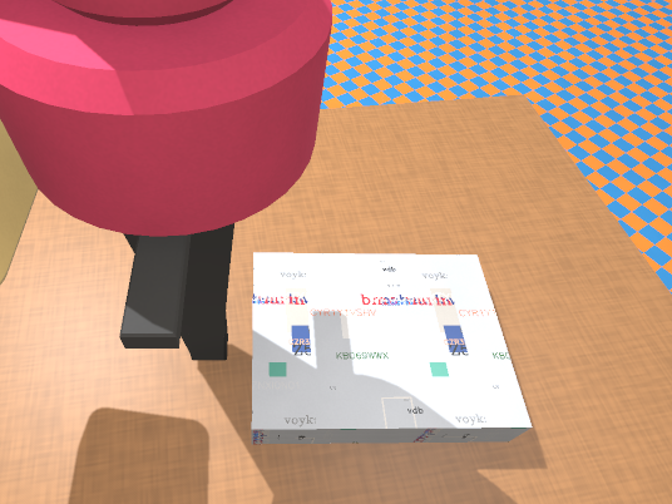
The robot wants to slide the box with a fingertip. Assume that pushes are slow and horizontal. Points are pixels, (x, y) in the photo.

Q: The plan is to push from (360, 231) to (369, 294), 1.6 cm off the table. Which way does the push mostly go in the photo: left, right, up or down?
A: down

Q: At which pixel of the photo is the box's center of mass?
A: (373, 341)

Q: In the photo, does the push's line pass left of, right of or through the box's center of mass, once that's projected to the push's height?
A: Through it

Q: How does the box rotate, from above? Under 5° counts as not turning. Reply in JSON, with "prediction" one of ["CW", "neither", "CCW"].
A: {"prediction": "neither"}
